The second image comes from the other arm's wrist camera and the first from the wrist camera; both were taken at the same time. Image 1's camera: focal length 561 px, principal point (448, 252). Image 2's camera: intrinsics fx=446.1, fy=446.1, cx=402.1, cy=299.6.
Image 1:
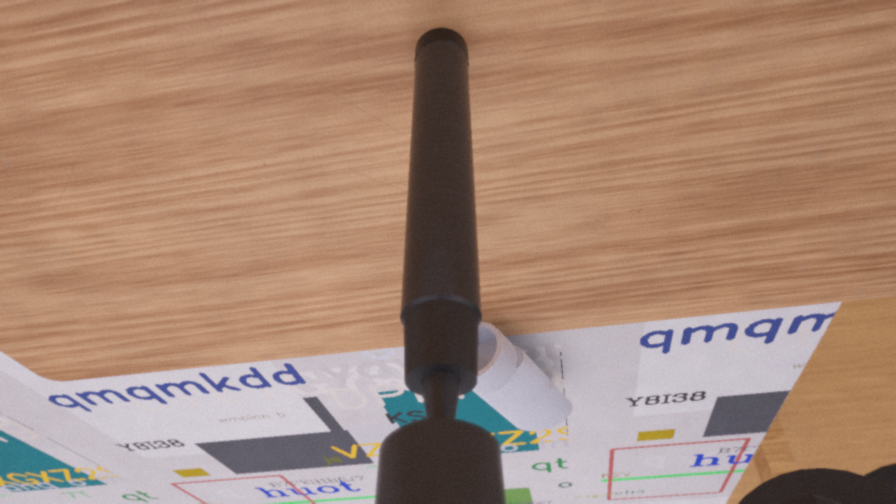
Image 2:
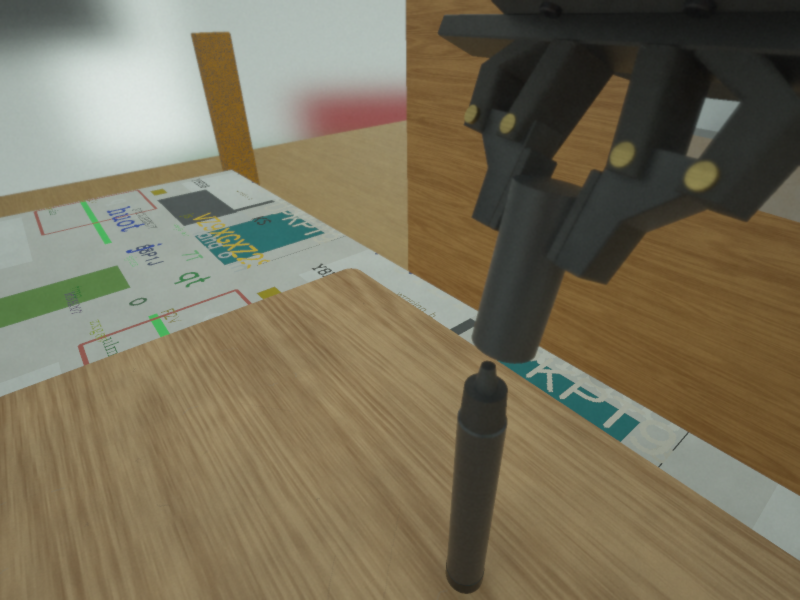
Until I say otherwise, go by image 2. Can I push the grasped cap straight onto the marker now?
Not yet. Tilt the grasped cap's rear end 8 degrees left and 7 degrees to the near side, pivoting on its leading end. Shift the grasped cap 3.3 mm left and 3.1 mm to the near side. Then slide it straight on.
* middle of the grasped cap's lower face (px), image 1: (440, 452)
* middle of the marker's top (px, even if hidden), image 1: (440, 428)
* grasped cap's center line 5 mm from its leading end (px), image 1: (440, 484)
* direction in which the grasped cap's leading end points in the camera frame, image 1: [-0.02, -0.63, 0.78]
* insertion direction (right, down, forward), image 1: [-0.01, -0.76, 0.65]
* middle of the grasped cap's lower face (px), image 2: (503, 344)
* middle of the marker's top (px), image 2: (488, 365)
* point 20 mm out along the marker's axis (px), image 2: (495, 305)
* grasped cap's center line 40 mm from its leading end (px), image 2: (546, 202)
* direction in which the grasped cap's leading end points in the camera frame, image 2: [-0.14, 0.87, 0.47]
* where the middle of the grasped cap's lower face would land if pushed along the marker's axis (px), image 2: (501, 360)
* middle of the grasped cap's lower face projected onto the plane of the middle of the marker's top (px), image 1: (440, 416)
